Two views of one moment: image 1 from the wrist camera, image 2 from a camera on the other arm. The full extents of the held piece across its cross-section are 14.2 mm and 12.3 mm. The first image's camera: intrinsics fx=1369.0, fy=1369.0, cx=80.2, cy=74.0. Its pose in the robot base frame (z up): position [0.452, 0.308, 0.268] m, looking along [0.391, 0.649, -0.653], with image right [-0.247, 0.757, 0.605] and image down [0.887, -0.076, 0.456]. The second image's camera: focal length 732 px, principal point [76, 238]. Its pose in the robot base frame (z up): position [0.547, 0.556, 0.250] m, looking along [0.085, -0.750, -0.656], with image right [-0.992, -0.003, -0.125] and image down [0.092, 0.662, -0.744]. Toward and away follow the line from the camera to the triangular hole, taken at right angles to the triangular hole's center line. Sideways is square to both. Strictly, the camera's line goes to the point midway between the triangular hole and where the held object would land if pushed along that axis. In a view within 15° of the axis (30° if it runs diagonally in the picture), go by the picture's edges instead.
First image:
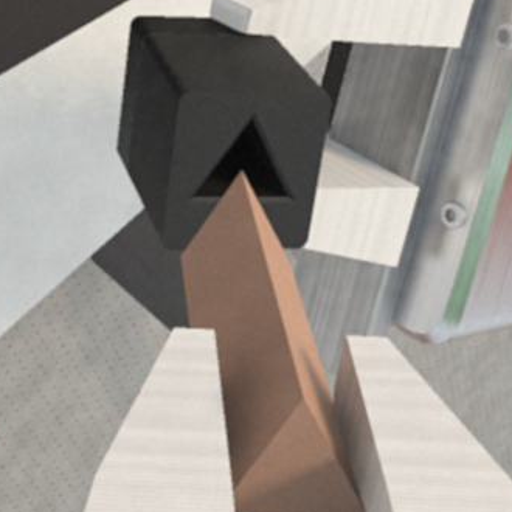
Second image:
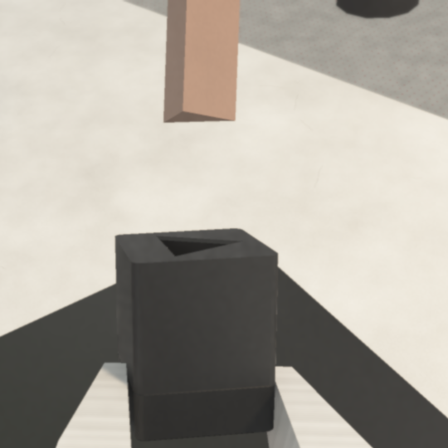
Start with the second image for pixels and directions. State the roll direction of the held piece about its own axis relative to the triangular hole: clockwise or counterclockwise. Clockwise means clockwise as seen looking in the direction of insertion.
Counterclockwise

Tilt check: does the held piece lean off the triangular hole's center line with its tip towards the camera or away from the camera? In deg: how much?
Towards, 13 deg

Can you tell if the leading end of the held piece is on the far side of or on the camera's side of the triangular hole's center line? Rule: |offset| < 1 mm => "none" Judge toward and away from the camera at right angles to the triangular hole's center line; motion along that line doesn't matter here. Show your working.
The second image: tip at [193, 118], triangular hole at [191, 244]
The first image: tip at [237, 229], triangular hole at [245, 172]
Let g be the gap along the axis, d the offset away from the second image's camera, and s the offset to the right in the second image
s ≈ 0.5 mm
In the second image it looks 23.7 mm out along the axis: 0.97 g + 0.23 d = 23.7
In the first image it looks 5.5 mm out along the axis: 0.52 g - 0.67 d - 0.53 s = 5.5
Solving: g = 22.4 mm, d = 8.7 mm
Final answer: Far side

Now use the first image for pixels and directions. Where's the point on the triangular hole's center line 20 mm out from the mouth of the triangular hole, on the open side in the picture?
[289, 238]

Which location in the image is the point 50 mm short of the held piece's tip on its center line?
[285, 432]

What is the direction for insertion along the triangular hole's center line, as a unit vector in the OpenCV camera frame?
[-0.18, -0.37, 0.91]

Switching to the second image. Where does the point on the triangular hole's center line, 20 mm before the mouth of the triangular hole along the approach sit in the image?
[190, 134]

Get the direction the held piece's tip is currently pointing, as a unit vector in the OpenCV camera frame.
[-0.04, 1.00, 0.00]

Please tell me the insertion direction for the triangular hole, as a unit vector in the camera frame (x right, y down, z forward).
[0.04, 0.97, 0.22]

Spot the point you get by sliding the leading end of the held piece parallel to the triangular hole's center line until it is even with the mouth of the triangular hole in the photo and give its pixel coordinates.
[193, 233]

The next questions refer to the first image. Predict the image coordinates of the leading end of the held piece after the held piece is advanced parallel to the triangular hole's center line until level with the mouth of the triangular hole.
[193, 156]
